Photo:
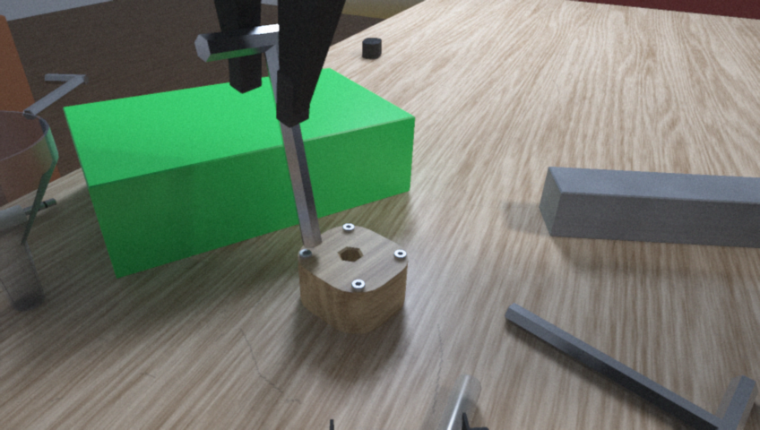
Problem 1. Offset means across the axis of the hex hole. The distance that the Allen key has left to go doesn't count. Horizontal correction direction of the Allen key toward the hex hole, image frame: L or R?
R
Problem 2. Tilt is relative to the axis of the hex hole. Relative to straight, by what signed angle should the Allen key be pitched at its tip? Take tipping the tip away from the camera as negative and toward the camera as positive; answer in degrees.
-13°
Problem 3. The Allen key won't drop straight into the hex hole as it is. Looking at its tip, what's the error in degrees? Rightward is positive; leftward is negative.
+8°
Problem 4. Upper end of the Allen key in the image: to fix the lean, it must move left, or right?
right
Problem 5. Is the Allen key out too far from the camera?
Yes
